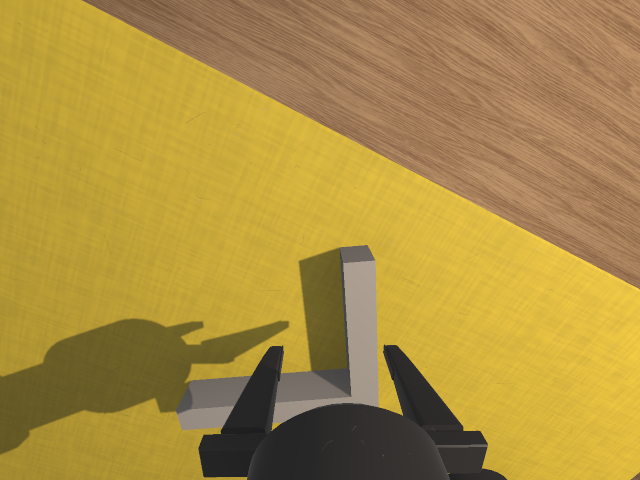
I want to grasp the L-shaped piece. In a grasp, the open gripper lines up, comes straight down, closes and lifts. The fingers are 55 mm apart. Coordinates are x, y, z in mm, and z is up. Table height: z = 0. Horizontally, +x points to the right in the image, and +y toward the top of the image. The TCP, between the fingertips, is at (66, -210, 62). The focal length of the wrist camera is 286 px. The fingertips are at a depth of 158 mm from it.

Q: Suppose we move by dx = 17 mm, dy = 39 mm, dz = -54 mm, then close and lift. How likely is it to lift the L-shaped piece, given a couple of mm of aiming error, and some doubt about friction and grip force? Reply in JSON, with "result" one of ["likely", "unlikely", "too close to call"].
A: {"result": "too close to call"}

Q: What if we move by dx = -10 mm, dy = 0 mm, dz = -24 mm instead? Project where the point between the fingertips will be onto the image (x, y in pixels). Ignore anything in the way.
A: (315, 323)

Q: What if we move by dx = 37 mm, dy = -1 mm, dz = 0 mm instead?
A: (399, 349)

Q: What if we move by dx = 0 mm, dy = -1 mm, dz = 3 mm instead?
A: (333, 353)

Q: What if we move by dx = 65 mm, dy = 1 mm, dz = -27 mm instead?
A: (432, 318)

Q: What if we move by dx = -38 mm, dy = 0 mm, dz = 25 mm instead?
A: (255, 386)

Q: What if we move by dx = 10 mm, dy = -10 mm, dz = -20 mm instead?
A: (347, 339)

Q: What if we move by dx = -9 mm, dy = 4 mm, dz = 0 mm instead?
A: (317, 343)

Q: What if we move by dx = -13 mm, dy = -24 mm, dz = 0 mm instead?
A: (310, 384)
